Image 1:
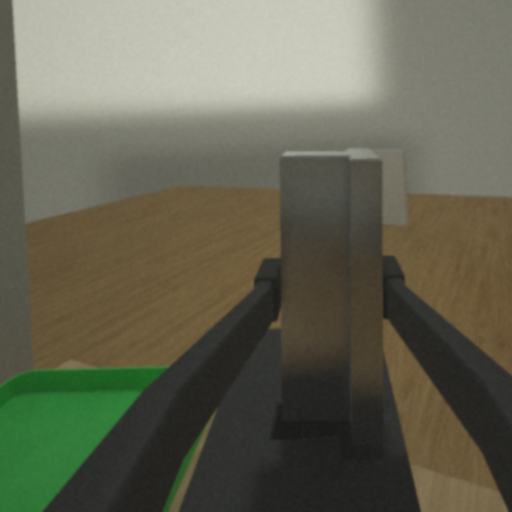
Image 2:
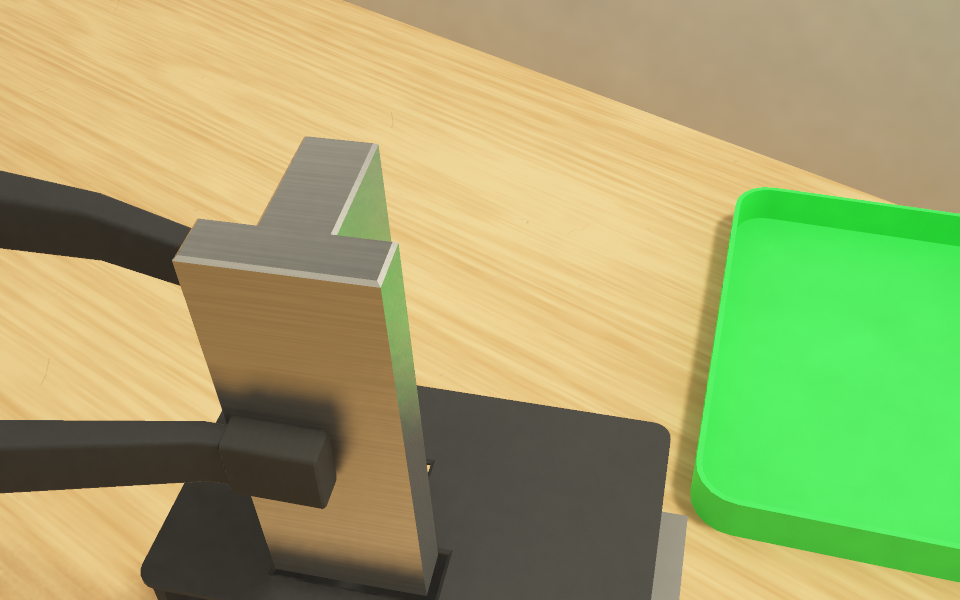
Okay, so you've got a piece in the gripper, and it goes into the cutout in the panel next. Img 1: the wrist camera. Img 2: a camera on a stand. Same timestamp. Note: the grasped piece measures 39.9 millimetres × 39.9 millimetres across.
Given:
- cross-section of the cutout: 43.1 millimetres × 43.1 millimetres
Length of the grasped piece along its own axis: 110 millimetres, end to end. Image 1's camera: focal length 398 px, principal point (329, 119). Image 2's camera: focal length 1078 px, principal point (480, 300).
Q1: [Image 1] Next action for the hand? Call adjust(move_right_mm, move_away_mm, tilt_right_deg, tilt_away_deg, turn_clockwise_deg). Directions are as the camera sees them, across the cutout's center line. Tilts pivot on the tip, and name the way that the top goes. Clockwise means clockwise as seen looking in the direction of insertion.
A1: adjust(-2.6, 0.0, -2, 1, 0)
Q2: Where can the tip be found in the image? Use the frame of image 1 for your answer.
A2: (330, 407)
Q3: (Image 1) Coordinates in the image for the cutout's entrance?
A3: (324, 417)
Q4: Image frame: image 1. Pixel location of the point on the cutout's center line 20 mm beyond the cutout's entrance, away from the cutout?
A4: (322, 371)
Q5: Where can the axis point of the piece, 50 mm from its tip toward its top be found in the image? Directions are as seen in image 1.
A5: (329, 293)
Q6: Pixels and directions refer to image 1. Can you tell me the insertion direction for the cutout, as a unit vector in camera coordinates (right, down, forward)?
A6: [0.05, 1.00, 0.01]
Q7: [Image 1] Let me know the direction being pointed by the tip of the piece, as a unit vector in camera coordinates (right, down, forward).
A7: [0.01, 1.00, 0.02]
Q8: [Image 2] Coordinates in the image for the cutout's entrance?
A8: (376, 518)
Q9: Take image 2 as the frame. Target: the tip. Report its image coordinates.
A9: (372, 517)
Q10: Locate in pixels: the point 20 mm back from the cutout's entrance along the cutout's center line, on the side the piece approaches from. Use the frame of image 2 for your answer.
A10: (369, 472)
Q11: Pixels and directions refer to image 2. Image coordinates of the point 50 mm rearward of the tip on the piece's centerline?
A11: (348, 398)
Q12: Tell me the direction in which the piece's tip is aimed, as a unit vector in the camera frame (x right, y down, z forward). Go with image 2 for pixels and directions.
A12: [0.04, 0.70, 0.71]
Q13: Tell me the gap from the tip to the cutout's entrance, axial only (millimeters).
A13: 4.1 mm
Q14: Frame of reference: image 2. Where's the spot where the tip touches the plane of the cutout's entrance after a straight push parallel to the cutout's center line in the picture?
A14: (374, 526)
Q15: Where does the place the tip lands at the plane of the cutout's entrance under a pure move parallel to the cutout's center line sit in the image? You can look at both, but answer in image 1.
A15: (330, 417)
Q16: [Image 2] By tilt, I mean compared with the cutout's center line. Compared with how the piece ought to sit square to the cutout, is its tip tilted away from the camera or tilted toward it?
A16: Away from the camera
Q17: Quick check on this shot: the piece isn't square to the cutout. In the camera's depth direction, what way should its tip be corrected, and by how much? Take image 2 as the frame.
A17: Toward the camera, 2°
